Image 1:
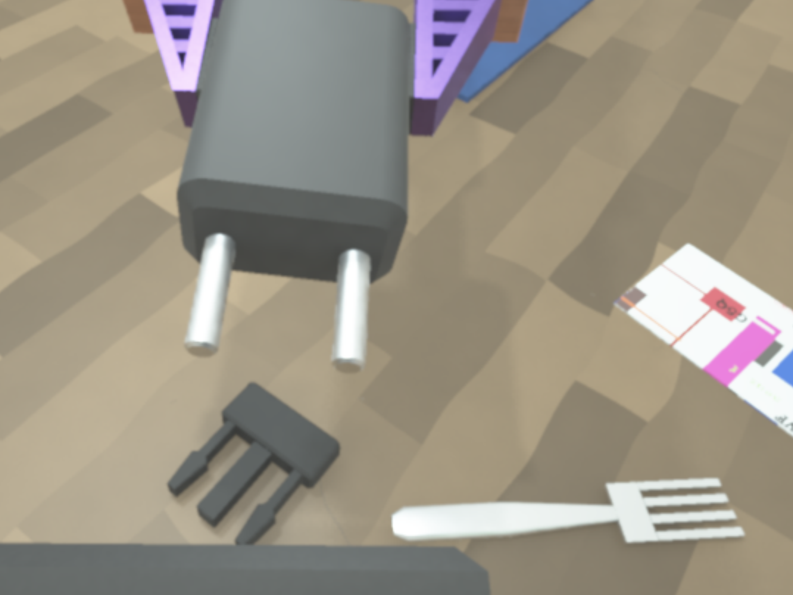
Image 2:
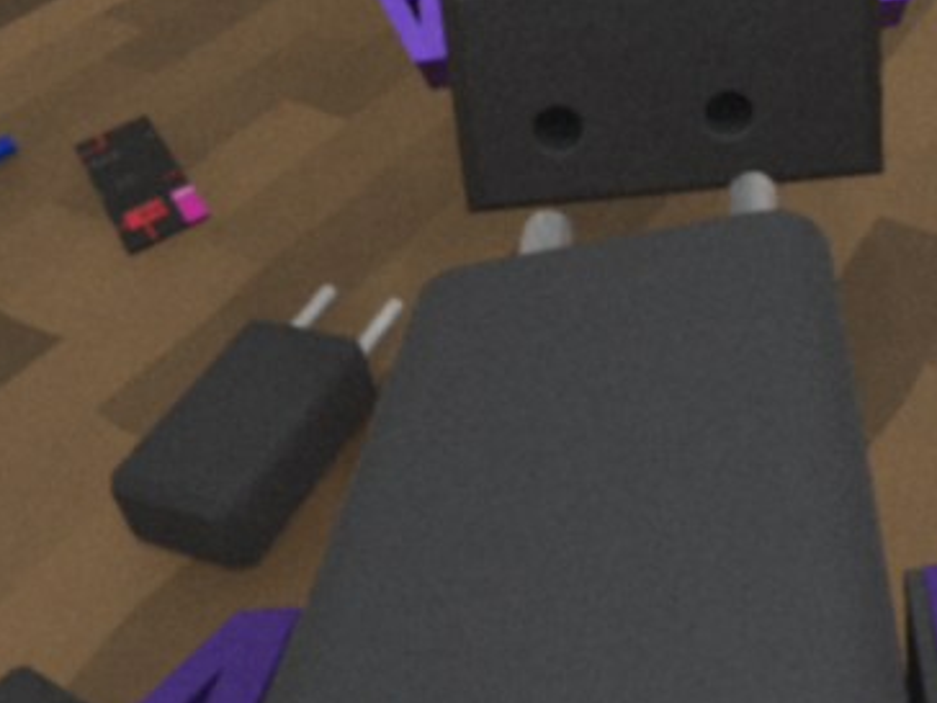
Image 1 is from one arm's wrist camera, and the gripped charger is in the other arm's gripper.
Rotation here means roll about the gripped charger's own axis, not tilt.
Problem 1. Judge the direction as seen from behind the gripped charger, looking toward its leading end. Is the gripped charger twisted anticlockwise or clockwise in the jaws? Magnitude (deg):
anticlockwise, 7.6°
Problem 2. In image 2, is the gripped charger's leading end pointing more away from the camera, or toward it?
away
